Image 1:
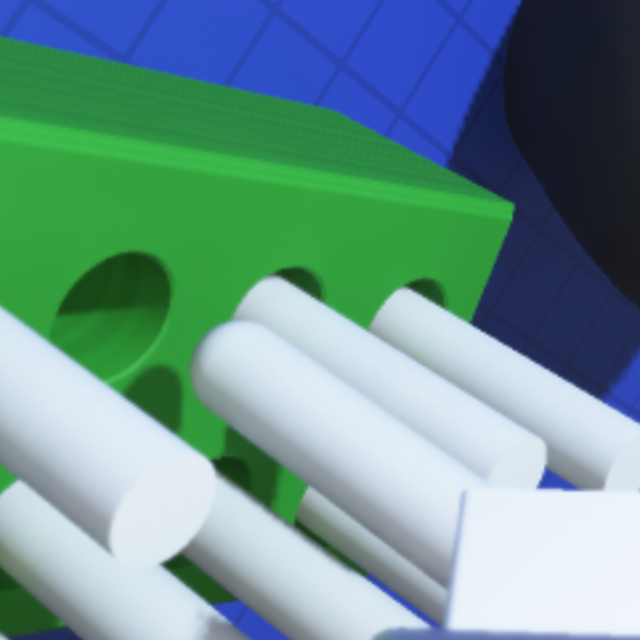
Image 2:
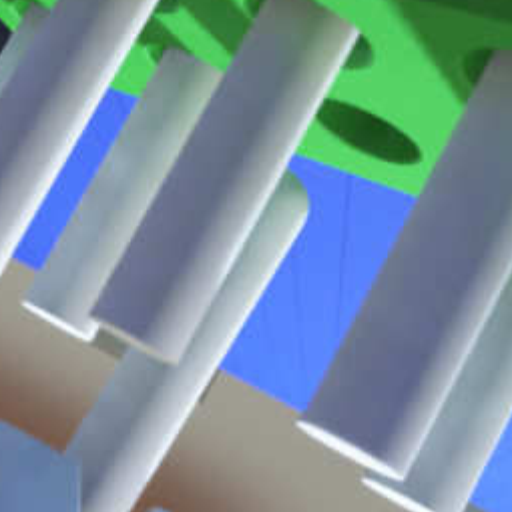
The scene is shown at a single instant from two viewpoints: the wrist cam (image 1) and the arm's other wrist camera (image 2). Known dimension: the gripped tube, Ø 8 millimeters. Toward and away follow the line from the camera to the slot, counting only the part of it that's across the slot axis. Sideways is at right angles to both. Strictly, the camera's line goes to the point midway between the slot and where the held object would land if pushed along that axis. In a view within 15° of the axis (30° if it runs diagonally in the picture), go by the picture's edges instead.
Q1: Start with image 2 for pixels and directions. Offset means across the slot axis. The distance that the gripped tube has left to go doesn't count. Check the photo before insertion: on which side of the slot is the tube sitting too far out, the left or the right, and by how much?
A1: The left, 4.4 mm
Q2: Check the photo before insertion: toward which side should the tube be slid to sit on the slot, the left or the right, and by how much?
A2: The right, 4.4 mm
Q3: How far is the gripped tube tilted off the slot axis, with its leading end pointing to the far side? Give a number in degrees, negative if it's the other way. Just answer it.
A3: 1.5
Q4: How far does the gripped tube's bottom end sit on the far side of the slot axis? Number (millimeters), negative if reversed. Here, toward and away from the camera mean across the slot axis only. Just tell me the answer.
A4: 2.7
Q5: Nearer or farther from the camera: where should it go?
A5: nearer
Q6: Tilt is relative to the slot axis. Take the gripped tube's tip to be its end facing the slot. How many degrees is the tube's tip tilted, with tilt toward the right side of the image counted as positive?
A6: 2.6°
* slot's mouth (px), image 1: [114, 319]
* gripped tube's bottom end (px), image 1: [208, 346]
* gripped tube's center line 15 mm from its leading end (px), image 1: [333, 437]
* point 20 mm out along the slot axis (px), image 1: [276, 432]
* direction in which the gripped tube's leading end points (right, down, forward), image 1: [-0.76, -0.43, 0.50]
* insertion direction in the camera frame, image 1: [-0.76, -0.39, 0.53]
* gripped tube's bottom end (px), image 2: [287, 170]
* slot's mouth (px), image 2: [361, 131]
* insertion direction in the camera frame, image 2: [0.49, -0.86, 0.13]
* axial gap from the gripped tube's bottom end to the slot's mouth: 6.0 mm
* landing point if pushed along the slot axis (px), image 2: [315, 118]
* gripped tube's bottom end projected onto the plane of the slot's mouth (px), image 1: [163, 316]
